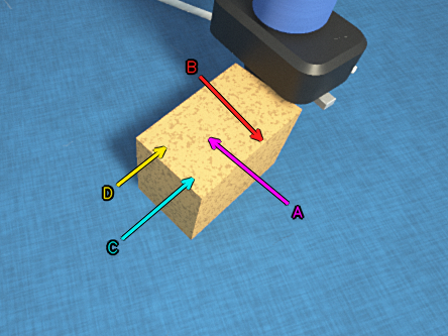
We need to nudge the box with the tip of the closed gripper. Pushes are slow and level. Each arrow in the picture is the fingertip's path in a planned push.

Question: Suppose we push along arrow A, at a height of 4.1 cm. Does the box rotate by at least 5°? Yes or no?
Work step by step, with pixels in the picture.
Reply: The push goes from [287, 203] to [210, 139].
In the picture, it goes mostly left.
The center of mass is at [213, 152]. Projected to the push's height, it's at [215, 143].
The push's line passes through the center of mass.
Pushing left, through the center of mass, slides it with almost no turn.
Answer: No
